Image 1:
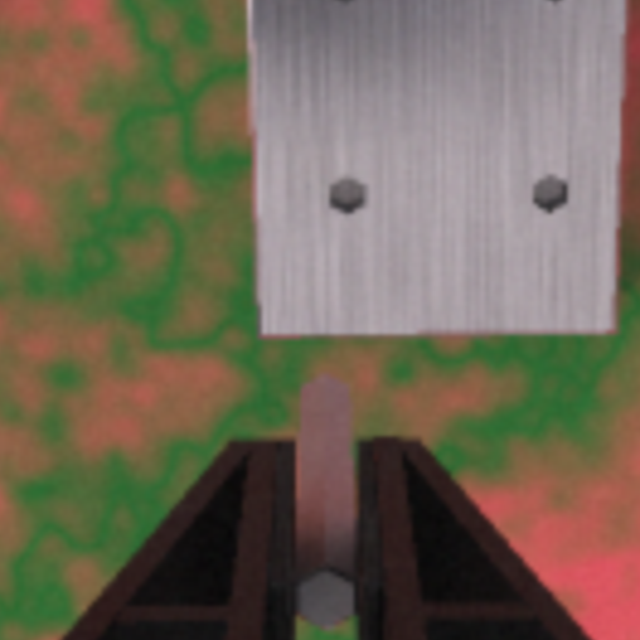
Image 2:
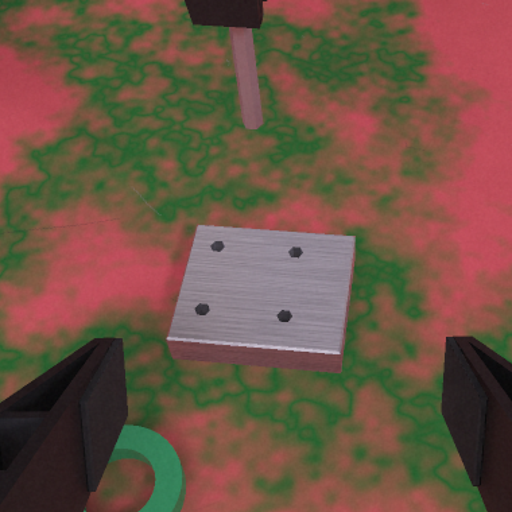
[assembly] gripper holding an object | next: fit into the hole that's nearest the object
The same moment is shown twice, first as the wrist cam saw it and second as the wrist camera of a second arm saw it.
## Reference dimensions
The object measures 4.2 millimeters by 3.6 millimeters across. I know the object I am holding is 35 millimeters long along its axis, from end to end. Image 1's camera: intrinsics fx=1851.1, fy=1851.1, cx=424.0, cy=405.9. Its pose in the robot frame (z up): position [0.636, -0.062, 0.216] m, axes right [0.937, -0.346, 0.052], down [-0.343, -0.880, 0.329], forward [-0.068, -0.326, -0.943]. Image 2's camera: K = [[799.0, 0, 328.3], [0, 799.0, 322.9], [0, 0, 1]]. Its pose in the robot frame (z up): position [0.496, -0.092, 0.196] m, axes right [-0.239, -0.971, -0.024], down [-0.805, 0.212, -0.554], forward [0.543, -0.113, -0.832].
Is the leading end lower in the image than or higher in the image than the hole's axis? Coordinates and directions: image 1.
higher

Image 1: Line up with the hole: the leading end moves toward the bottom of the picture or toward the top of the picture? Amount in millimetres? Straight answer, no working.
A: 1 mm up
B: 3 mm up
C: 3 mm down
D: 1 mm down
D

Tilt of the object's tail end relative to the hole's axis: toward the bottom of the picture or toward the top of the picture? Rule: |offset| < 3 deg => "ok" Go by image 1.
ok

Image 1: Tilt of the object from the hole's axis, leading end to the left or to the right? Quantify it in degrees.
0 deg

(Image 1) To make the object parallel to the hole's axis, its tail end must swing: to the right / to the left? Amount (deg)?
0 deg
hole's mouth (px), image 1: x=347, y=195
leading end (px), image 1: x=325, y=398
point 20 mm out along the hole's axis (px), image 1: x=349, y=238
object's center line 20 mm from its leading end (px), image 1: x=325, y=498
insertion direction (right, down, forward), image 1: [-0.05, -0.33, 0.94]
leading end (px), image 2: x=253, y=123
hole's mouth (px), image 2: x=284, y=316
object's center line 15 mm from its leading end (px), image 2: x=244, y=62
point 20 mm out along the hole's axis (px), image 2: x=279, y=272
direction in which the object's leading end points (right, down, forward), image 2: [0.02, 0.55, 0.83]
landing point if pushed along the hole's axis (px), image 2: x=280, y=323
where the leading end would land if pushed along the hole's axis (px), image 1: x=324, y=187

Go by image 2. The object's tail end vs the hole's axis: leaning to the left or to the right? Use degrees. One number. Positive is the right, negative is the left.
0
